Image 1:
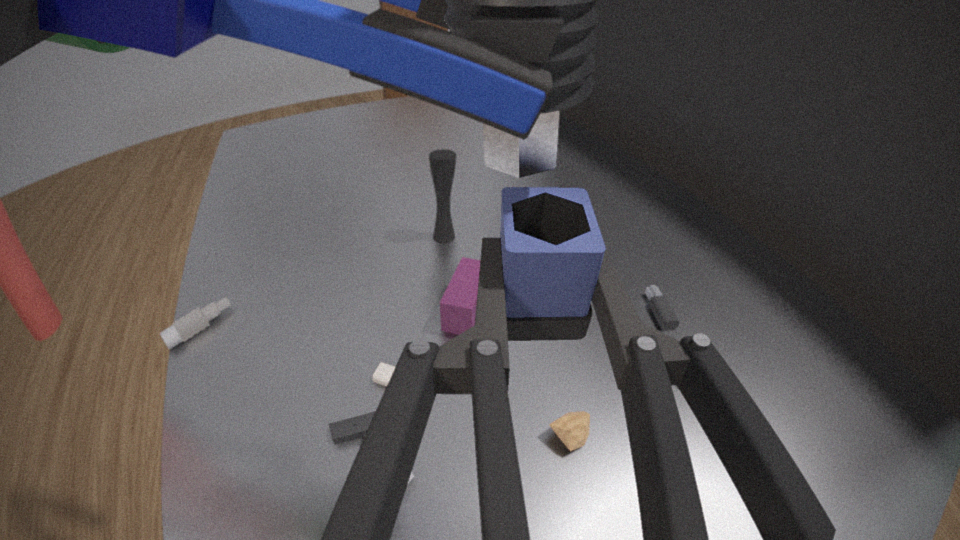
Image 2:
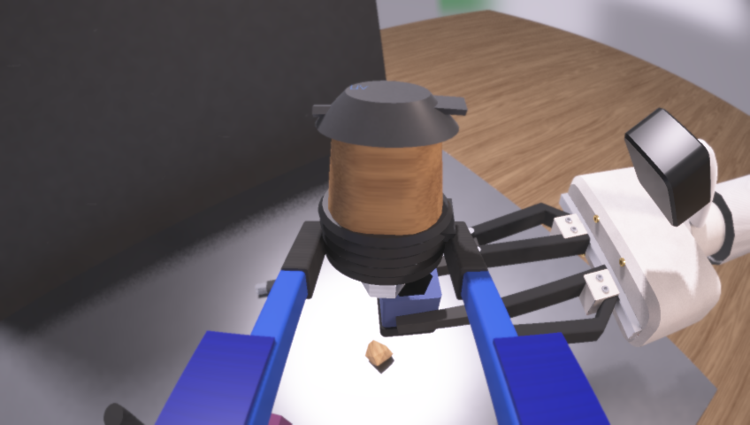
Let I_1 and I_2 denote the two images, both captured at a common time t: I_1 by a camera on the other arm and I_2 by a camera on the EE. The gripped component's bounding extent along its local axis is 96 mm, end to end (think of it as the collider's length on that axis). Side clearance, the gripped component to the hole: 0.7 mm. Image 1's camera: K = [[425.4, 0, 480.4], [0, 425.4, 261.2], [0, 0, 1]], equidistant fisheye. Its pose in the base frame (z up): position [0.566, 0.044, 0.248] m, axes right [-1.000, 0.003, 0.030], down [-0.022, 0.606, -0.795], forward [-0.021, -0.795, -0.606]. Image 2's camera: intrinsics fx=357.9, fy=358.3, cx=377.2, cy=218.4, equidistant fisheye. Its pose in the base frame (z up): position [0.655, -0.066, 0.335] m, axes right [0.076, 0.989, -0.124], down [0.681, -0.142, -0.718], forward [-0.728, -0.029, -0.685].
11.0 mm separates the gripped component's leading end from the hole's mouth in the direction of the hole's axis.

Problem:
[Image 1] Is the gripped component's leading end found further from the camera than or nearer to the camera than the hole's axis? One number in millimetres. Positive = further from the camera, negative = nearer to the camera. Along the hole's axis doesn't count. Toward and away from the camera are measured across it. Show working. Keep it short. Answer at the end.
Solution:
Image 1: tip at [521, 157], hole at [550, 216]
Image 2: tip at [383, 280], hole at [409, 278]
Let g be the gap along the axis, d the offset away from image 1's camera, and s the offset to the right in image 1
s ≈ -10.1 mm
In image 1 it looks 16.2 mm out along the axis: 0.8 g + 0.6 d + 0.03 s = 16.2
In image 2 it looks -12.2 mm across the axis (right is positive): -1.0 d - 0.06 s = -12.2
Solving: g = 11.0 mm, d = 12.8 mm
Final answer: 12.8

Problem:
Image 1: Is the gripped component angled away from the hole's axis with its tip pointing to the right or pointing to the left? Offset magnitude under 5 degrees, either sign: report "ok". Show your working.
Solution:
Tip at [521, 157]
30 mm back along its center line: [521, 61]
If it were straight, that would be at [526, 60]
The difference has a component of 4.5 px to the left
At about 3.84 px/mm, that's 4.5 / 3.84 = 1.2 mm
Its tail end leans asin(1.2 / 30) = 2° that way, so its tip points to the right
Final answer: ok

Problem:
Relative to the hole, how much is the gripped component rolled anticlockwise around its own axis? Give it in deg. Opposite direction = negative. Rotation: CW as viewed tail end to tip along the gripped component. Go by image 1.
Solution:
-7

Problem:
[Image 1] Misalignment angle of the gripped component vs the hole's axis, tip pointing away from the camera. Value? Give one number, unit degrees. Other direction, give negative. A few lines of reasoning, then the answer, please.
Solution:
Tip at [521, 157]
30 mm back along its center line: [521, 61]
If it were straight, that would be at [526, 60]
The difference has a component of 0.6 px nearer to the camera
At about 1.06 px/mm, that's 0.6 / 1.06 = 0.6 mm
Its tail end leans asin(0.6 / 30) = 1° that way, so its tip points further from the camera
Final answer: 1

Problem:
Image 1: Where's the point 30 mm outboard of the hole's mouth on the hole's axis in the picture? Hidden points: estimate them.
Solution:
[561, 120]

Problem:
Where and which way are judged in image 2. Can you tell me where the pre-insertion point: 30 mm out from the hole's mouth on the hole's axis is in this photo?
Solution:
[412, 239]

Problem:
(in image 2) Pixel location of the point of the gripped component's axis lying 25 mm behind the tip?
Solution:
[384, 248]

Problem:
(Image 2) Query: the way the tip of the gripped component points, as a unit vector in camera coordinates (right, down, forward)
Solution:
[0.00, 0.68, 0.73]

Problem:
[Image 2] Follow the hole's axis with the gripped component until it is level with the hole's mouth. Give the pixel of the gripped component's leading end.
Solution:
[383, 293]

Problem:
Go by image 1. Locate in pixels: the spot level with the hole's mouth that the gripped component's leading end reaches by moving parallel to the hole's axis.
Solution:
[519, 188]

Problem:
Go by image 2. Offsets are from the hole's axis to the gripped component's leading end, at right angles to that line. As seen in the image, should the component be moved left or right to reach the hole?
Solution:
Right

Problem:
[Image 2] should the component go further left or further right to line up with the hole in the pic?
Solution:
further right
